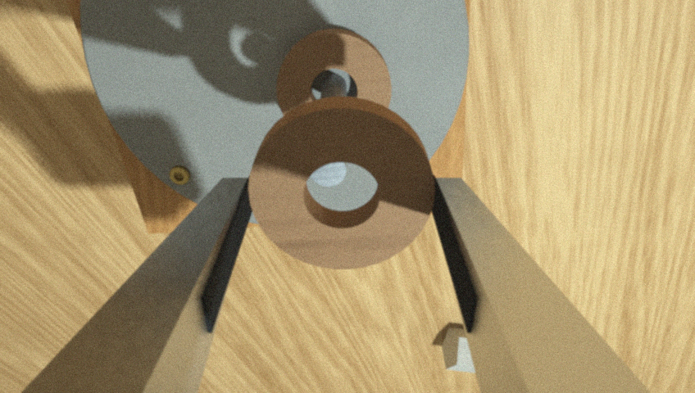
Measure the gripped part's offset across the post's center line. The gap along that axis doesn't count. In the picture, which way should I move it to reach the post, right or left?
left
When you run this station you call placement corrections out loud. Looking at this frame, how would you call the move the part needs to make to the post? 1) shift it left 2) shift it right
1
